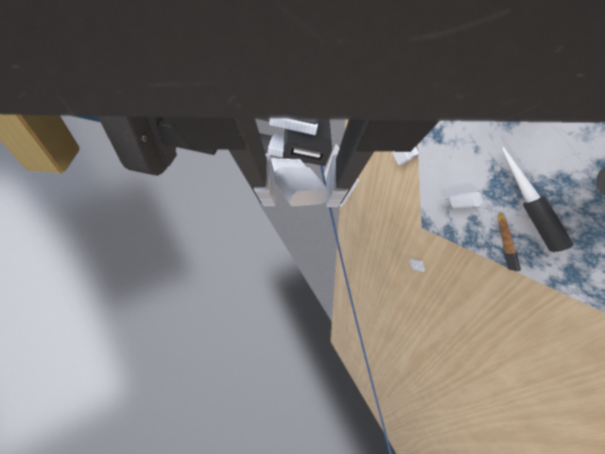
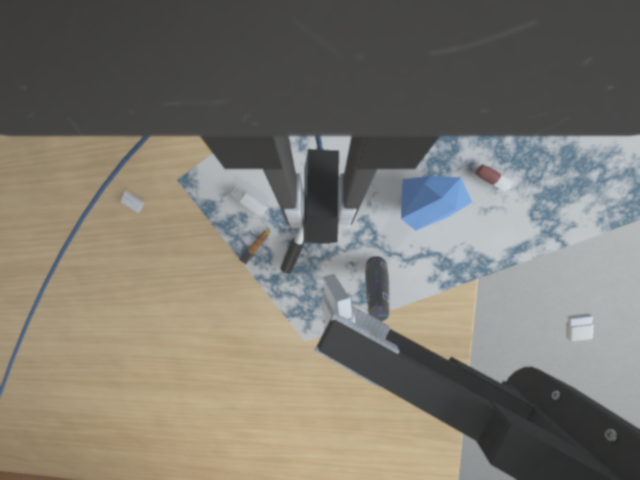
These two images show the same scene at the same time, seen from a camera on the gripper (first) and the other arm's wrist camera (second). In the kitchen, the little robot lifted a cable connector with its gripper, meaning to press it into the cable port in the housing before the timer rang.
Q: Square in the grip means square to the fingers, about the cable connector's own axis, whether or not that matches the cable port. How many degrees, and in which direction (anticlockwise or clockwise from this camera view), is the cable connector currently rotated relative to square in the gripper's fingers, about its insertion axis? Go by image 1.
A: 21°, clockwise
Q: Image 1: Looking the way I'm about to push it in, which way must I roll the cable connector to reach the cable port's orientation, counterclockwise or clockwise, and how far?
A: Counterclockwise, 8°.
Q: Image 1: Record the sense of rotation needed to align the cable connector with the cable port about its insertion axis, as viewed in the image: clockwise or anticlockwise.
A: anticlockwise
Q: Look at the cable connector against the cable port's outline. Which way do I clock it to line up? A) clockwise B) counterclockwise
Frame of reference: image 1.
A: B
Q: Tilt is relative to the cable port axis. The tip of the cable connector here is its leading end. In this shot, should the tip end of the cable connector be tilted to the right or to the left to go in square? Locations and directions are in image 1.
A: It should be tilted to the right.
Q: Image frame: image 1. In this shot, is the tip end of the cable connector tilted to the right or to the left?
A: It's tilted to the left.
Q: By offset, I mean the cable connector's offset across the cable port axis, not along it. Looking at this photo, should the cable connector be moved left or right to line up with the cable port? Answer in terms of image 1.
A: It should be moved right.
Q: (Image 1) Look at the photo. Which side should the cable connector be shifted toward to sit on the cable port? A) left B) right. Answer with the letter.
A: B
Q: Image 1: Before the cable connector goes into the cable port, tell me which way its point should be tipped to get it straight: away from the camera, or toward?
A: Toward
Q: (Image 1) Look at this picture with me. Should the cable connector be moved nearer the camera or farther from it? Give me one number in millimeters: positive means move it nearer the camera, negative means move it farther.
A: -10.4 mm
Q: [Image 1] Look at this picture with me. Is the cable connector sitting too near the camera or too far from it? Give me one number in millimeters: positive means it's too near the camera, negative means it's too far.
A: +10.4 mm
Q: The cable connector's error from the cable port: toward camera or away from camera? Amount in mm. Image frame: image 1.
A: Toward camera, 10.4 mm.
